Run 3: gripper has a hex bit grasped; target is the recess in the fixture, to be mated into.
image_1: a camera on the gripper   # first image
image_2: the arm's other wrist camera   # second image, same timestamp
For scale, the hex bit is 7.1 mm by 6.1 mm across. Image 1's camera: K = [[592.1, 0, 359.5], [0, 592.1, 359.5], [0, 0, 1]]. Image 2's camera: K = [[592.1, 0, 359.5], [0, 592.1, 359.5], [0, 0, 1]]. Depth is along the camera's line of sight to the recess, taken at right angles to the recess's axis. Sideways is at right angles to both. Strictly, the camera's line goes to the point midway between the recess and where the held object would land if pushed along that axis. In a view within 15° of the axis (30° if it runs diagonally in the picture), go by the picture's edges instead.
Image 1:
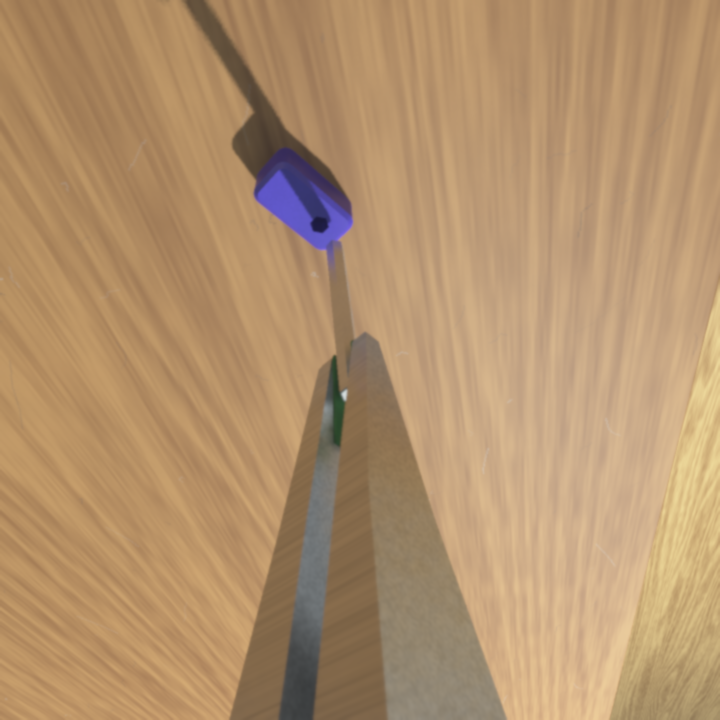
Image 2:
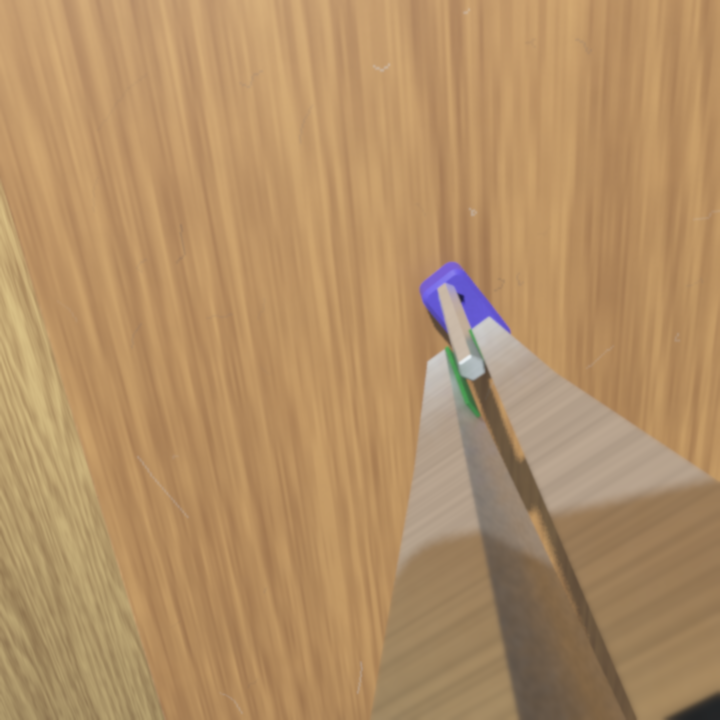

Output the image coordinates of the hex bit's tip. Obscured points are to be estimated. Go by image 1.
[334, 246]

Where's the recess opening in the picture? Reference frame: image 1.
[319, 224]

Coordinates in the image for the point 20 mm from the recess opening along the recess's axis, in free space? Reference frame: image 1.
[318, 251]

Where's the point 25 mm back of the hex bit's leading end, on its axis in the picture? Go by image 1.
[339, 284]

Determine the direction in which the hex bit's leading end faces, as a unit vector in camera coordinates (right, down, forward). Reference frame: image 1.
[-0.09, -0.67, 0.74]

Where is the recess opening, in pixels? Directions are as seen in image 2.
[456, 301]

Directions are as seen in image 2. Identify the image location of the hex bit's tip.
[446, 291]

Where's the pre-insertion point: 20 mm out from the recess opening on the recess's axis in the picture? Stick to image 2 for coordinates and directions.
[464, 316]

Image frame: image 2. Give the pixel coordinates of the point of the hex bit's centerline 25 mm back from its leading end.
[452, 309]

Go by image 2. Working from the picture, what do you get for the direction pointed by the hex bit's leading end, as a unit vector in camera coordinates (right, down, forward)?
[0.06, -0.34, 0.94]

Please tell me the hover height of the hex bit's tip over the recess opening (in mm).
7.6

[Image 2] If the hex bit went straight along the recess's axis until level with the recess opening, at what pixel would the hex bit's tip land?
[443, 286]

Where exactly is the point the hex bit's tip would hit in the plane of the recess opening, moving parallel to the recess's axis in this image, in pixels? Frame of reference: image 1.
[334, 236]

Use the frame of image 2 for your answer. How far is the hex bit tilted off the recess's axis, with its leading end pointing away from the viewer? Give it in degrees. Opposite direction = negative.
2.4

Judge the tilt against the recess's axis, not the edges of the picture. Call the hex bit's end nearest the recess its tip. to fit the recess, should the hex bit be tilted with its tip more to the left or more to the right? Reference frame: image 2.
left

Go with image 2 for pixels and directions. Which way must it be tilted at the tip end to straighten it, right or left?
left

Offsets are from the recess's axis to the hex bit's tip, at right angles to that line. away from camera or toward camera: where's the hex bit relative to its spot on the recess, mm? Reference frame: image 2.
toward camera, 7.6 mm

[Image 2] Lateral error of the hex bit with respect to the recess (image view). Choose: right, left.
Left

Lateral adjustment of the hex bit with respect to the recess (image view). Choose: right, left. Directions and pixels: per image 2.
Right
